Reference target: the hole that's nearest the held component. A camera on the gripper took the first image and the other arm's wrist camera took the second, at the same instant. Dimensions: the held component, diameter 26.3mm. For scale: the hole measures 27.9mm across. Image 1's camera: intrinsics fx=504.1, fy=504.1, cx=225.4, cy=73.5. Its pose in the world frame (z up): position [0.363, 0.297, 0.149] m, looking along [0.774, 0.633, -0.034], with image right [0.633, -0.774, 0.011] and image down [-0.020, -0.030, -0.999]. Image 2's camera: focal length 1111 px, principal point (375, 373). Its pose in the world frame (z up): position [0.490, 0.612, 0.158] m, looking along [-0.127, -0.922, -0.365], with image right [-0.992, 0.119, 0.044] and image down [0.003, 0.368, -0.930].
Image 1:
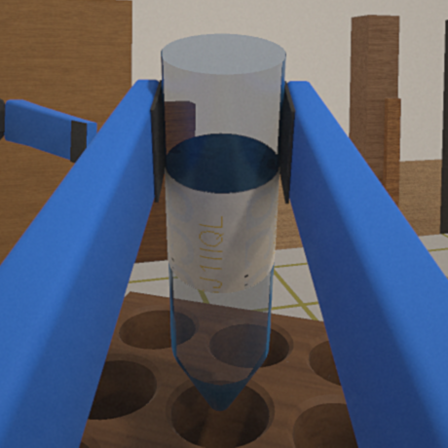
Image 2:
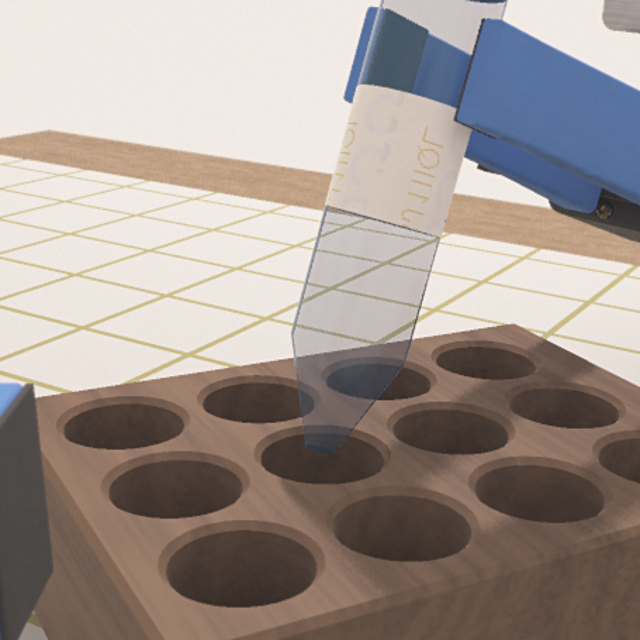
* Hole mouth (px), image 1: (220, 406)
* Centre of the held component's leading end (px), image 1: (219, 399)
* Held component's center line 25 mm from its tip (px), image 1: (220, 334)
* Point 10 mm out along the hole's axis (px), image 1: (220, 372)
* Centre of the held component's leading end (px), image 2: (319, 449)
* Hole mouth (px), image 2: (322, 452)
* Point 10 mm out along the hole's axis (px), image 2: (323, 412)
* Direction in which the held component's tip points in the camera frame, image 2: [-0.27, 0.96, 0.12]
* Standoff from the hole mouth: 1 mm
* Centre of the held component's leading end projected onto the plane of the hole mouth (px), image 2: (319, 454)
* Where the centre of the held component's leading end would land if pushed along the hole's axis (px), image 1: (219, 404)
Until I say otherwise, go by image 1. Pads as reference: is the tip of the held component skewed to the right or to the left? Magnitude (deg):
0.0°
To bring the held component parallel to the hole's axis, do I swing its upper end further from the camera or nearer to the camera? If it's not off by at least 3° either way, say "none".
Further
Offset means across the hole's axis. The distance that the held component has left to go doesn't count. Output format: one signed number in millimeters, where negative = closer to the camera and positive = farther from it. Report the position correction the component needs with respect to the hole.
-1
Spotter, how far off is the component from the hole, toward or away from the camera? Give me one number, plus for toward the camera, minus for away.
-1 mm
